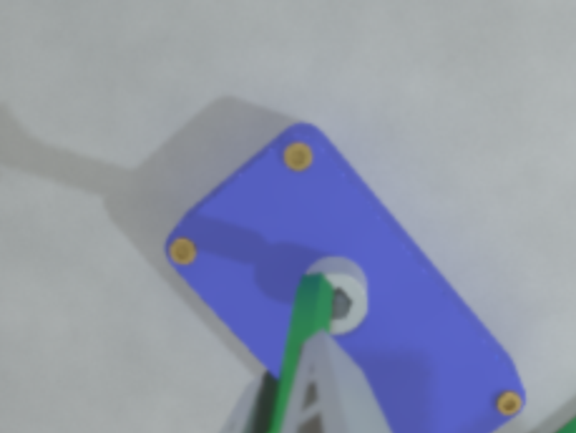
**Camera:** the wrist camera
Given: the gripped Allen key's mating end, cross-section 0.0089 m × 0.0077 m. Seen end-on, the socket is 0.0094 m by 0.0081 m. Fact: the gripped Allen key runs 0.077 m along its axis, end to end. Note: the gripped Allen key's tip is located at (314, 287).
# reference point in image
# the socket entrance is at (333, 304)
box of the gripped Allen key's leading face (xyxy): [299, 273, 330, 301]
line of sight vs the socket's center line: 23°
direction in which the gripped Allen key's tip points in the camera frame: [0.00, -0.24, 0.97]
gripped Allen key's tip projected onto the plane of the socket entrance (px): (315, 284)
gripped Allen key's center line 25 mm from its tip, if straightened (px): (308, 333)

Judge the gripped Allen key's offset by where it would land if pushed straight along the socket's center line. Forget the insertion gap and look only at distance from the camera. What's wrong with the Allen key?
Too close to the camera.

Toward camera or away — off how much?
5 mm toward the camera.

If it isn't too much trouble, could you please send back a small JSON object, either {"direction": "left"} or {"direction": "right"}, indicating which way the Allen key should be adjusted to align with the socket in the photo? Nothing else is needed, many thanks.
{"direction": "right"}

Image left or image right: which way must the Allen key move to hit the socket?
Image right
